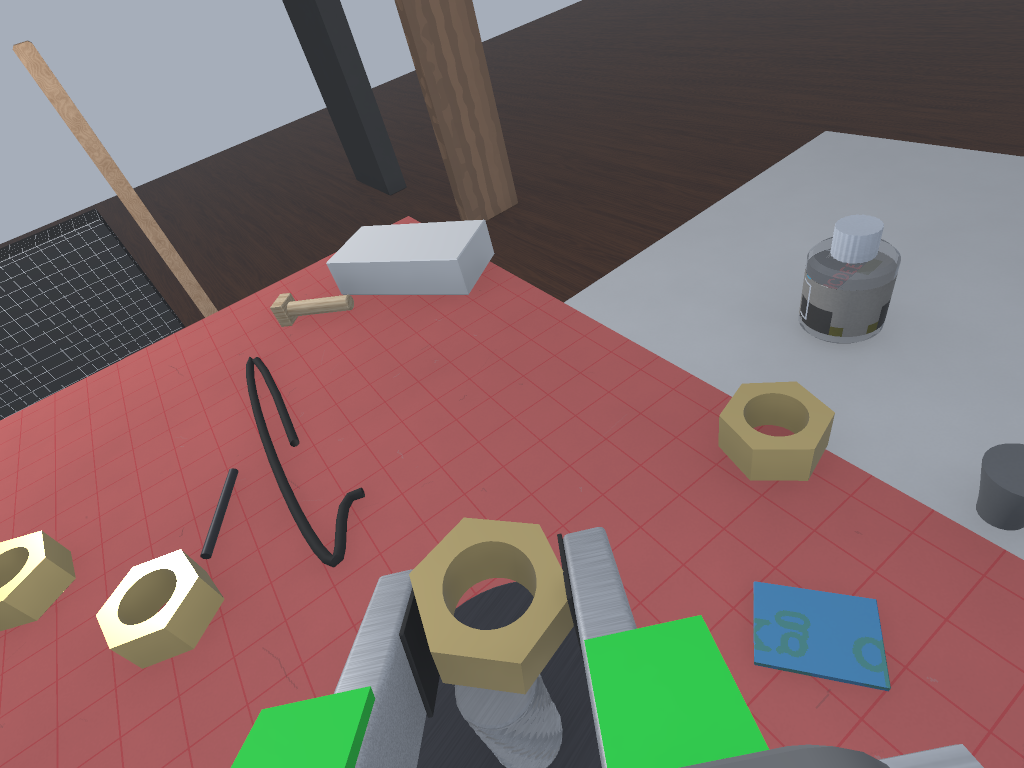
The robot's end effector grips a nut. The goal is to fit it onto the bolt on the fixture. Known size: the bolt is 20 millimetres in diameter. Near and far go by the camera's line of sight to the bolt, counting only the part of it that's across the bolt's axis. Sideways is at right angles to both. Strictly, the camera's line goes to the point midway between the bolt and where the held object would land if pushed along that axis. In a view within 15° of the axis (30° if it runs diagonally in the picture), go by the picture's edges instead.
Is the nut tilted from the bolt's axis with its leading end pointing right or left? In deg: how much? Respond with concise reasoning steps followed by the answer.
Leading end at [496, 618]
10 mm back along its center line: [492, 598]
If it were straight, that would be at [485, 598]
The difference has a component of 5.7 px right
At about 4.49 px/mm, that's 5.7 / 4.49 = 1.3 mm
Its top leans asin(1.3 / 10) = 7° that way, so its leading end points left
Answer: 7° left

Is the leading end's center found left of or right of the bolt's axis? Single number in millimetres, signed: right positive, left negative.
7.4

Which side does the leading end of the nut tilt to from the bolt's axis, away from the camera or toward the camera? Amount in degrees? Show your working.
If it were straight, the nut would be seen about 29° from end-on
It's seen about 25° from end-on
Its top leans 29 - 25 = 4° toward the camera, so its leading end points away from the camera
Answer: 4° away

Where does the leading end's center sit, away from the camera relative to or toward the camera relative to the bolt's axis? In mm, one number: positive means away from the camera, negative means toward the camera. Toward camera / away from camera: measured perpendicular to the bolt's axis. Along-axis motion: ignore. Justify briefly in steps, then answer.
Leading end at [496, 618], bolt at [494, 680]
Gap along the axis ≈ 3.9 mm
Pushed straight on, it lands at [499, 625]
Its miss has a component of 42.4 px away from the camera
Scale that way ≈ 4.06 px/mm
Offset = 42.4 / 4.06 = 10.4 mm
Answer: 10.4
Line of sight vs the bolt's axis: 25°
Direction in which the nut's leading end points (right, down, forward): [0.07, 0.74, 0.67]
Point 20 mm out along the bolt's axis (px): [471, 643]
